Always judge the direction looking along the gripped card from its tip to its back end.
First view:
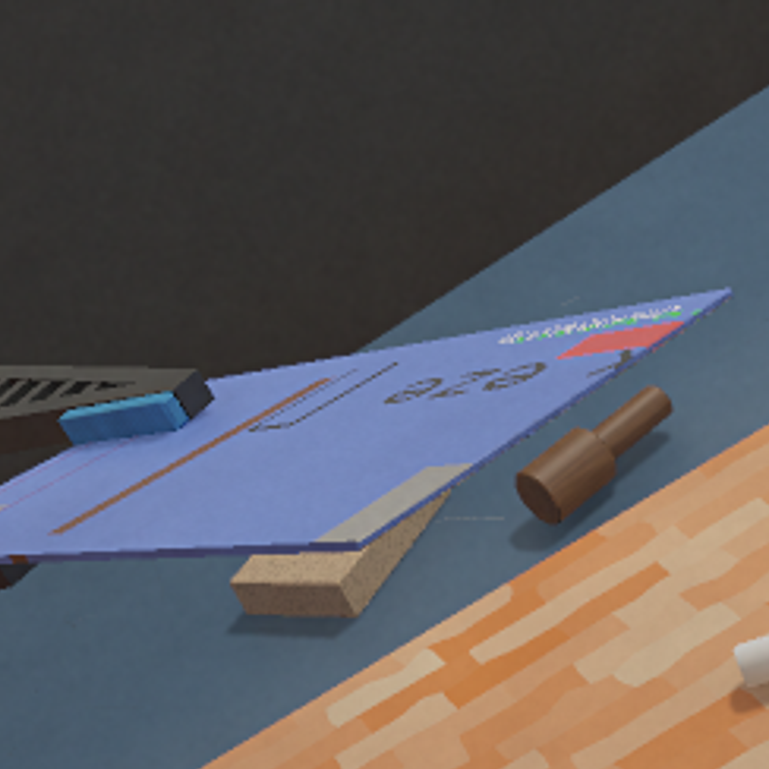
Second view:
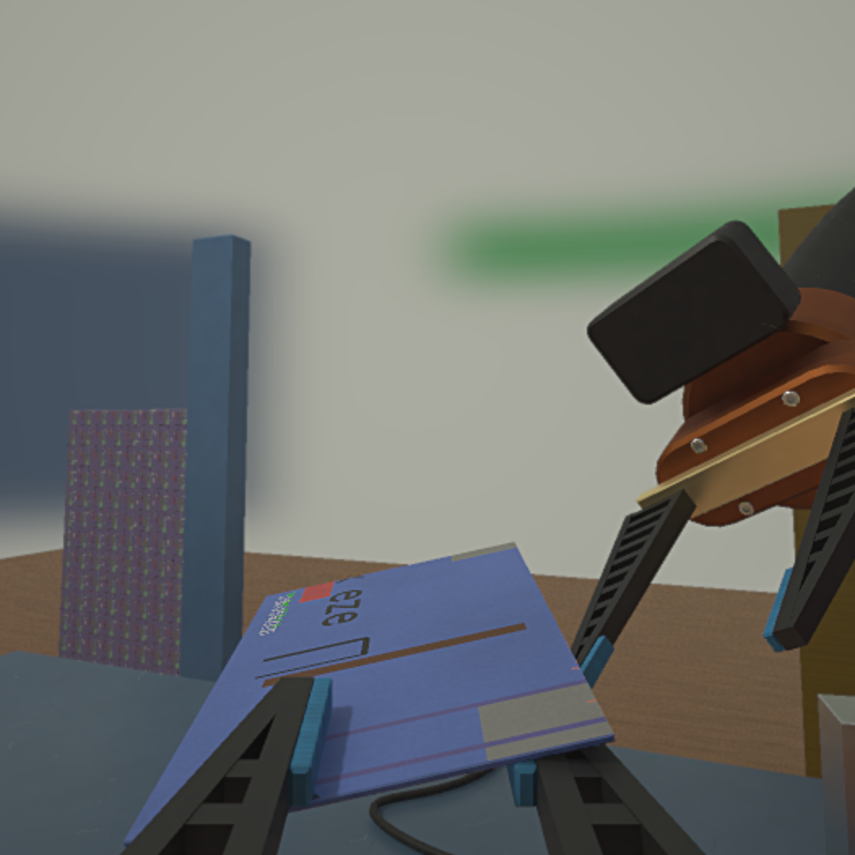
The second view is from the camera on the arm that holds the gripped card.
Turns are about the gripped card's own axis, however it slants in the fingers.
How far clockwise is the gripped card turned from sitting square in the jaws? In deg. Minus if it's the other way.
12.4
